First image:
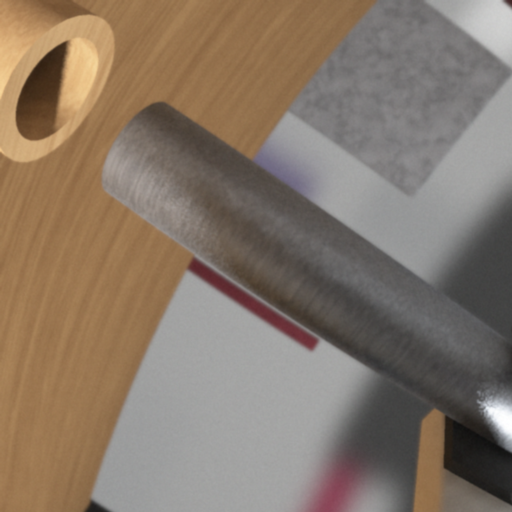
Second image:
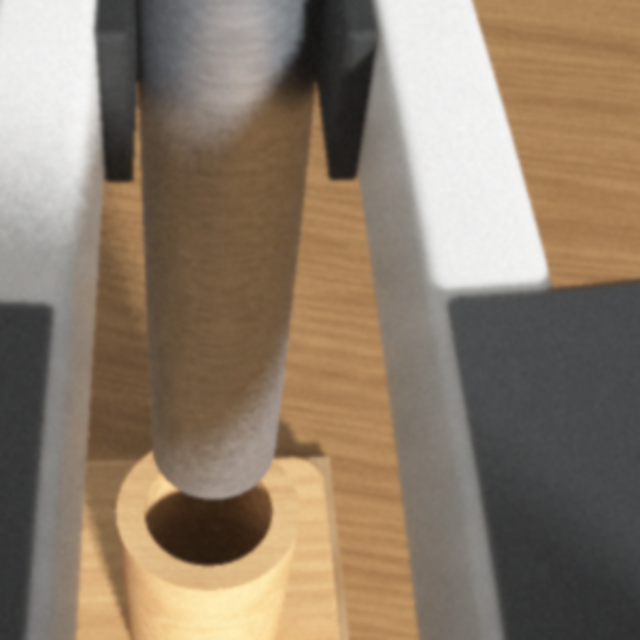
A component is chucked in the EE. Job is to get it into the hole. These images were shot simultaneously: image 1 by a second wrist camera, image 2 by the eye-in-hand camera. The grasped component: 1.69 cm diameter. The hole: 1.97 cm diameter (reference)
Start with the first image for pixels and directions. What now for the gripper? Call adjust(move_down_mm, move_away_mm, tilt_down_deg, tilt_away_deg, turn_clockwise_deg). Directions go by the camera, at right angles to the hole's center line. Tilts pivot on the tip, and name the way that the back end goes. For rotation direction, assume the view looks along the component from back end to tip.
adjust(-0.3, -0.1, 0, 0, 0)
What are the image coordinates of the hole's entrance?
[58, 90]
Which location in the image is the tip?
[137, 147]
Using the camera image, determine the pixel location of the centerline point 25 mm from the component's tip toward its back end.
[256, 230]
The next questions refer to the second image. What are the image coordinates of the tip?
[213, 446]
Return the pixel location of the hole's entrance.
[208, 510]
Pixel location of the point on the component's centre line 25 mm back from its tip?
[217, 350]
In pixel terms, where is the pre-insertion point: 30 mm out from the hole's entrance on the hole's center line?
[212, 415]
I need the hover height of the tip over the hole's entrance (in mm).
21.2
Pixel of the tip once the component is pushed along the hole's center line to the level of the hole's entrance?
[210, 510]
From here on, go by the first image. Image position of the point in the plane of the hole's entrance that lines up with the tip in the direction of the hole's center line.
[57, 91]
